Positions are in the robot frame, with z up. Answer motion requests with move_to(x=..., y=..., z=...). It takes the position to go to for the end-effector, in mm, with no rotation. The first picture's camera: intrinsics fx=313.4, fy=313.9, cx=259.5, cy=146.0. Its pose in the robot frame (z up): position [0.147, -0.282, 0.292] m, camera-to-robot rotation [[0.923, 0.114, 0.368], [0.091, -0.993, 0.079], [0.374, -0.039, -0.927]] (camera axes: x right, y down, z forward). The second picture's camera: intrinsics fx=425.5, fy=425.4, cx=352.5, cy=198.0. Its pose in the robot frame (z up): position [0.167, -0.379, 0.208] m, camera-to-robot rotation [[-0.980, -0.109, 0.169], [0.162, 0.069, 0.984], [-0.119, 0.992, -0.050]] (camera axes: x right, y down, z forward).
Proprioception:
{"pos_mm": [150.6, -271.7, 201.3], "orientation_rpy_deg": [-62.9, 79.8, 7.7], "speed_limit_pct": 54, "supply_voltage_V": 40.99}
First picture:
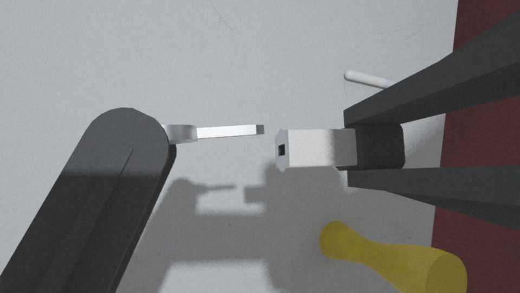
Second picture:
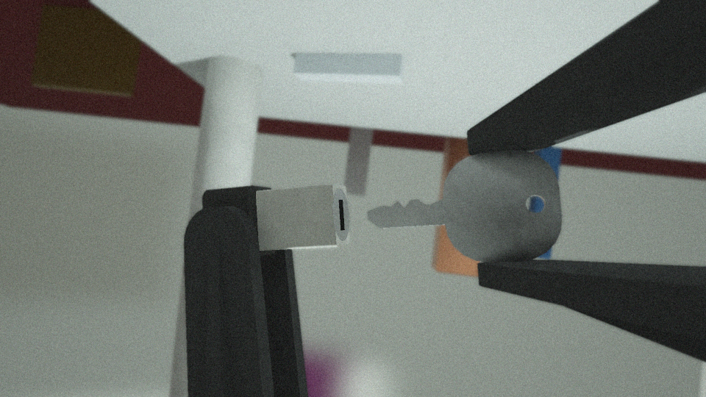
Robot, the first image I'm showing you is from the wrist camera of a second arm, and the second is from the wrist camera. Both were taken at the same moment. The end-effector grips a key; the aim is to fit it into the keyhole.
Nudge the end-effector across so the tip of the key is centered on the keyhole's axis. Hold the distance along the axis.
move_to(x=151.4, y=-277.8, z=201.1)
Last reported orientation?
[-62.9, 79.8, 7.7]
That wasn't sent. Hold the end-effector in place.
move_to(x=150.6, y=-271.7, z=201.3)
